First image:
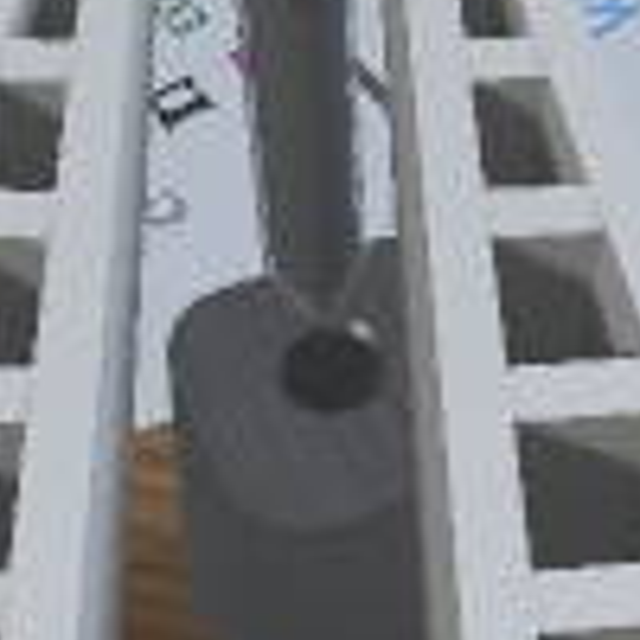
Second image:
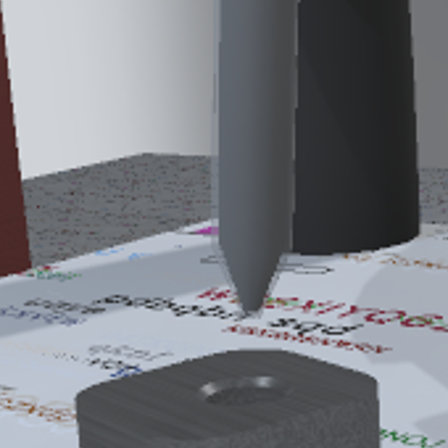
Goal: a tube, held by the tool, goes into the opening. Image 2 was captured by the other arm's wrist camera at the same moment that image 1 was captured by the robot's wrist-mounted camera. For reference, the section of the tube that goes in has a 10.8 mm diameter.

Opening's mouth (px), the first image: [330, 365]
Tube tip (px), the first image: [319, 310]
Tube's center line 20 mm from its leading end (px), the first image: [309, 194]
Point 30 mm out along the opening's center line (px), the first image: [337, 217]
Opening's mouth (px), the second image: [245, 390]
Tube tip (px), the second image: [251, 315]
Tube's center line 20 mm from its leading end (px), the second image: [253, 171]
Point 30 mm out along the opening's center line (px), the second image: [229, 175]
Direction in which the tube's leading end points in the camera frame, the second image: [-0.01, 0.93, 0.38]
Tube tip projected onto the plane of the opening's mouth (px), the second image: [256, 390]
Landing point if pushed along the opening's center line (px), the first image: [317, 359]

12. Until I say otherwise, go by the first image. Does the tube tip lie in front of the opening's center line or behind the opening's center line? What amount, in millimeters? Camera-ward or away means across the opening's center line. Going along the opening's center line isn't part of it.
1 mm behind

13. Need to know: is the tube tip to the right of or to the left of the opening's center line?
Left

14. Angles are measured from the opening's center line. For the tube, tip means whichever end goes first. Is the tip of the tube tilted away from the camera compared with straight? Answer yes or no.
no

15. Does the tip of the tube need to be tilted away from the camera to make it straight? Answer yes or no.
yes

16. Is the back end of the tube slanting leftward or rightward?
It slants leftward.

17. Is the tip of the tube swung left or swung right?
It's swung right.
